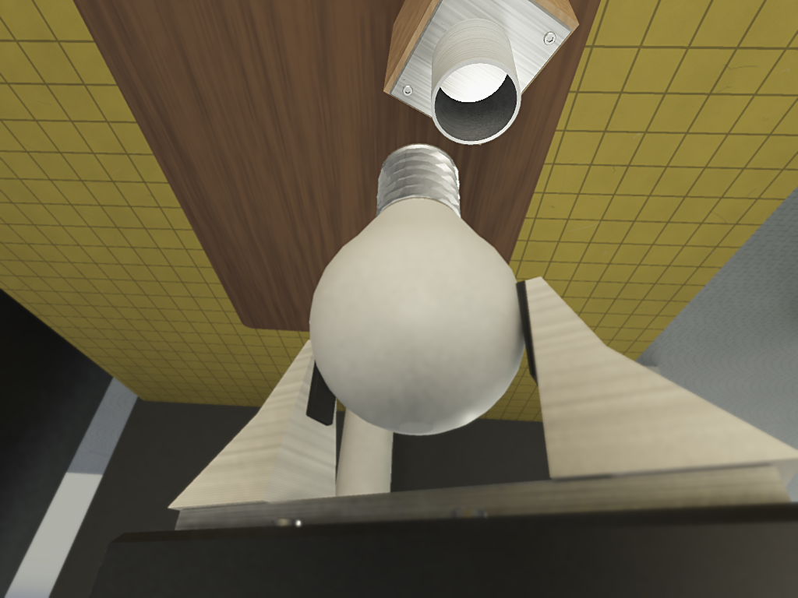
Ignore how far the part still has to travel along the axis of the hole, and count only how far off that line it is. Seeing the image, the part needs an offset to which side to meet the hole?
The right
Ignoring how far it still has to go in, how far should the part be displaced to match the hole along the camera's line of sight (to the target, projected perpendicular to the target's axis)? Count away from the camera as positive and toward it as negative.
-11.2 mm
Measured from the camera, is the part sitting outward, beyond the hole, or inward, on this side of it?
Outward
